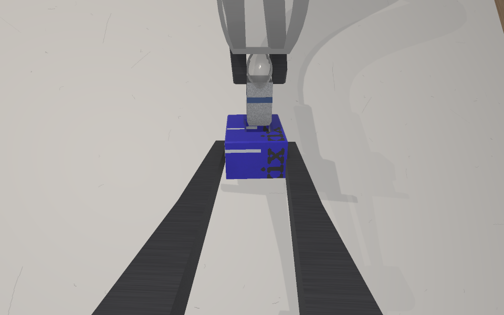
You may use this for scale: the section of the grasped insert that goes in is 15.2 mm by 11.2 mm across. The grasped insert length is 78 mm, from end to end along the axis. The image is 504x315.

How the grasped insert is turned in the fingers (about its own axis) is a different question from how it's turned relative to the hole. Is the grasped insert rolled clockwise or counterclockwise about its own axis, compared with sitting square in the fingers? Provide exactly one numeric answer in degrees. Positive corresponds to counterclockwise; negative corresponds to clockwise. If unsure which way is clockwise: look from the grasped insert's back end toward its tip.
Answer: 0.0
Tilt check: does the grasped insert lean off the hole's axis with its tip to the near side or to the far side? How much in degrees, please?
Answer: 0.0°
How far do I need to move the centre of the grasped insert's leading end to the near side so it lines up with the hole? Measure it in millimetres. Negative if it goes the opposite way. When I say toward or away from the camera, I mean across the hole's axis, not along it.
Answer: 0
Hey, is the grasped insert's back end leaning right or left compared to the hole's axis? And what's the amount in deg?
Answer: Right, 0.2°
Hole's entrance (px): [258, 125]
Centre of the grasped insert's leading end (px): [258, 120]
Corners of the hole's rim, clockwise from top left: [245, 119], [268, 119], [272, 131], [246, 131]
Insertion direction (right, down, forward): [0.00, 0.89, 0.46]
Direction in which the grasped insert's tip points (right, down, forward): [0.00, 0.89, 0.46]
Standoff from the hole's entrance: 2 mm
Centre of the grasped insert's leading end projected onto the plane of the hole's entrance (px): [258, 125]
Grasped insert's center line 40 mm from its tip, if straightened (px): [259, 30]
